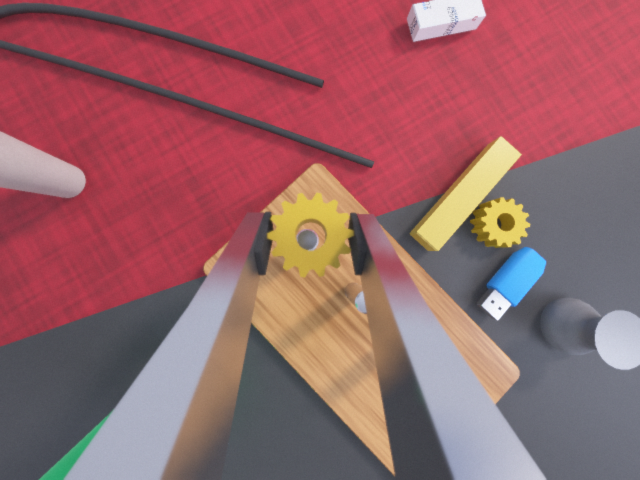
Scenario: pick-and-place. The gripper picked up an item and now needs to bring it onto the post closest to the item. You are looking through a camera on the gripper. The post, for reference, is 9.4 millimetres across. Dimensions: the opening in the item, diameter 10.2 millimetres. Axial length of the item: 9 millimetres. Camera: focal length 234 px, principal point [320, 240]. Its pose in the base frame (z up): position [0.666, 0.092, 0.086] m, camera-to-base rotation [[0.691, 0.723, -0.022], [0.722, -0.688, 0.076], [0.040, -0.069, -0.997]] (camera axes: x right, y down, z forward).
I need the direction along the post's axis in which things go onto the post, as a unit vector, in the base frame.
[0.00, 0.00, -1.00]
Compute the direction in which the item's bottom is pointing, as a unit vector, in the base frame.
[0.00, 0.00, -1.00]
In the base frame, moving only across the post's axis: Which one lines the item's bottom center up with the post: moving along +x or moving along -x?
-x
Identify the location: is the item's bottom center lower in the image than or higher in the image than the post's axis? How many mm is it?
0.4 mm higher
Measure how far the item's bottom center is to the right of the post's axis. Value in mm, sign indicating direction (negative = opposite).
1.4
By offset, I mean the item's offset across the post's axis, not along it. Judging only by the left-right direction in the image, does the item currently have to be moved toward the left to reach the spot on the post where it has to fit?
Yes
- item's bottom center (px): [310, 236]
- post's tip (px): [307, 240]
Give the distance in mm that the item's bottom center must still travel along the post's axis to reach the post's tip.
Hard to tell from nearly end-on: about 6 to 17 mm. A side view would settle it.
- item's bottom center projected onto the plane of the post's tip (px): [310, 239]
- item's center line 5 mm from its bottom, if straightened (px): [310, 235]
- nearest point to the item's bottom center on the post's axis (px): [306, 237]
